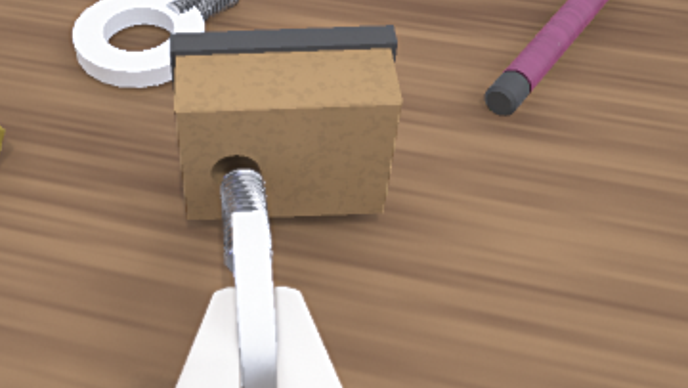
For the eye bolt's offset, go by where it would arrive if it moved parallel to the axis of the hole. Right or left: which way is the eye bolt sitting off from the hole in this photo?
right
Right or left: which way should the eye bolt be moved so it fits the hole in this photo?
left
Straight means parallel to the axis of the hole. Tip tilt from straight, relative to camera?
3° away from the camera.
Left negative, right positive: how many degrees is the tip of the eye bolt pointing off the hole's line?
-2°
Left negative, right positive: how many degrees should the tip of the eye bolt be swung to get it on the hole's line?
2°
